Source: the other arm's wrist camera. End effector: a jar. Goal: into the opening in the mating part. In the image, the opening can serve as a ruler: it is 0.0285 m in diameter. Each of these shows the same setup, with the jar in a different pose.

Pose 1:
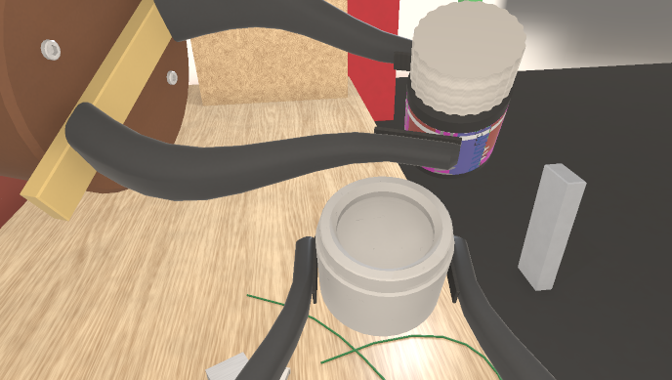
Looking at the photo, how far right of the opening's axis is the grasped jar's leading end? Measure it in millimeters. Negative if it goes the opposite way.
14
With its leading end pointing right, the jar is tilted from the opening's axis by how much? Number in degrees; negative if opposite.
2

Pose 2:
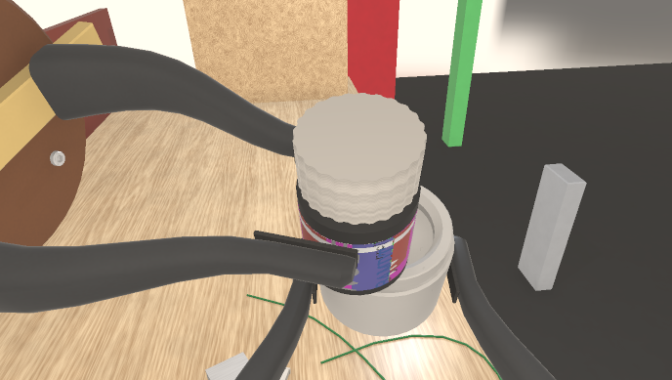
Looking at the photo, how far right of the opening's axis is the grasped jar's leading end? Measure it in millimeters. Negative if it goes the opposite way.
-7
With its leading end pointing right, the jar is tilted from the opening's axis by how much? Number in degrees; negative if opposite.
0

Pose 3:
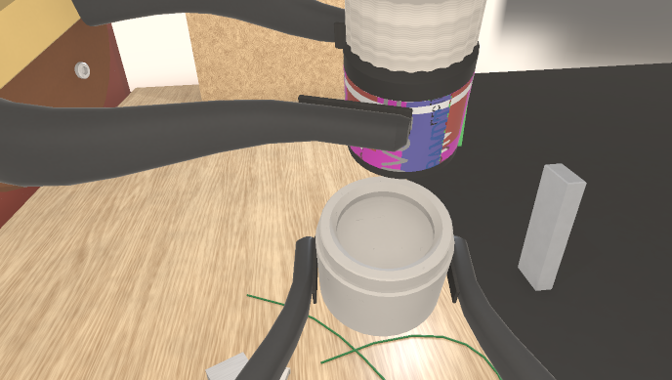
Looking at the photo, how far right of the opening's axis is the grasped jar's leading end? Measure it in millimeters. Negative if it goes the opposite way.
2
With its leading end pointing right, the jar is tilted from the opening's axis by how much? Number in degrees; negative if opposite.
2

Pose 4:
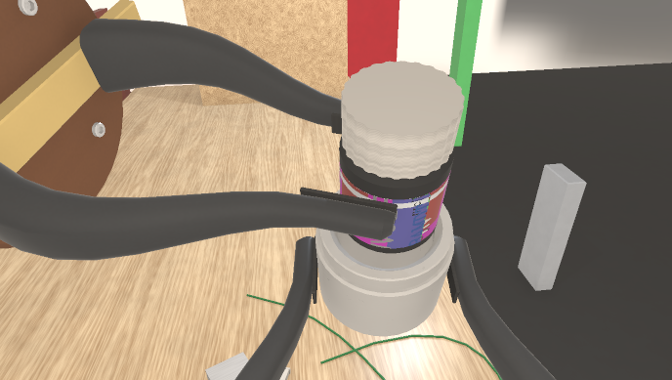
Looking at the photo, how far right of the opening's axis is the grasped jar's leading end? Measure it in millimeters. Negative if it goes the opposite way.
1
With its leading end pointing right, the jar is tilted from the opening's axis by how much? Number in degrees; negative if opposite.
0

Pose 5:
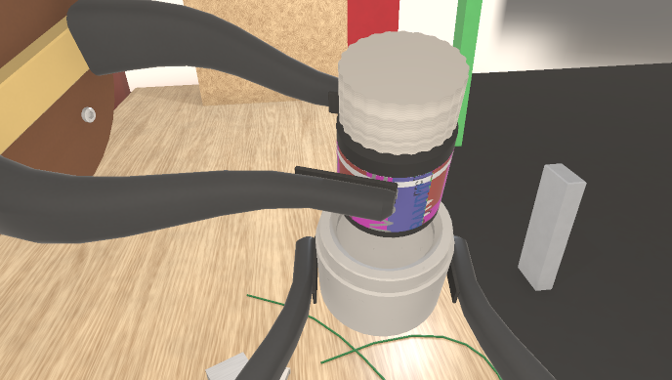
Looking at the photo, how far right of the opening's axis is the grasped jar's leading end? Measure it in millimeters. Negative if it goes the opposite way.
0
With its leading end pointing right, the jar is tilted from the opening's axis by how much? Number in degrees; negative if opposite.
0
